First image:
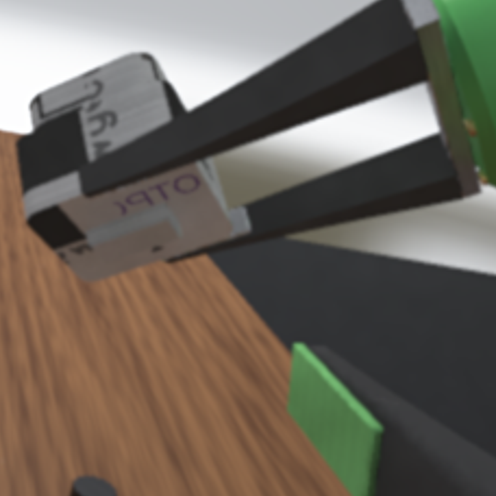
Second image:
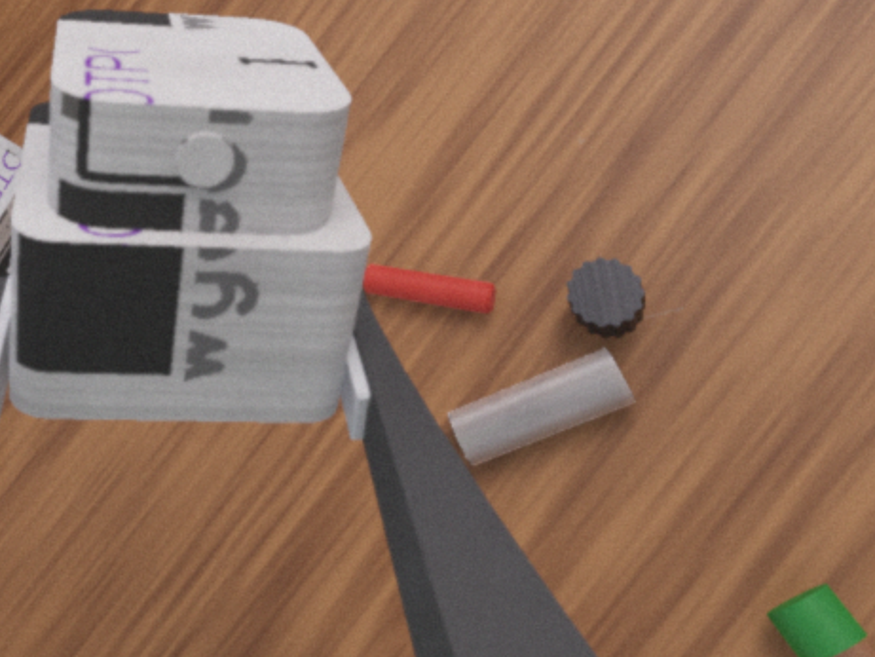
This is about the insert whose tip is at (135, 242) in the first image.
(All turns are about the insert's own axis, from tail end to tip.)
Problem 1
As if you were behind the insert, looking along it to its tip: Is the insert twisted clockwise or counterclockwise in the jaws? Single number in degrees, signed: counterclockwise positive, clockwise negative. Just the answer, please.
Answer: 5

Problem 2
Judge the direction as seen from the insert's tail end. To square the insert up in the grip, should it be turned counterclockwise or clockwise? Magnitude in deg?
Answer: Clockwise, 5°
